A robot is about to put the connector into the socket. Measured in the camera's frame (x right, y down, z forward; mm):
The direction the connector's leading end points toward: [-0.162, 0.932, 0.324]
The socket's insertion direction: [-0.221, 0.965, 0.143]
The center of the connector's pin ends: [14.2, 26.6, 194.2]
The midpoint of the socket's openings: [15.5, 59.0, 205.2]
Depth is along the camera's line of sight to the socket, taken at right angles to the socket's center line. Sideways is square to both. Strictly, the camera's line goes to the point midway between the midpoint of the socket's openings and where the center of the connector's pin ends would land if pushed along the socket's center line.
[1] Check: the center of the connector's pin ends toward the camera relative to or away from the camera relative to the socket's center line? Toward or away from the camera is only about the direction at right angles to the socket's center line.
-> Toward

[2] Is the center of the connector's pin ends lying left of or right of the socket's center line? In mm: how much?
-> Left, 7.7 mm

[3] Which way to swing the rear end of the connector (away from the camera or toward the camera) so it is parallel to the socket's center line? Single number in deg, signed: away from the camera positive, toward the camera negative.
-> 11

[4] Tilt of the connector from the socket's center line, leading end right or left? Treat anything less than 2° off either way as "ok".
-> ok
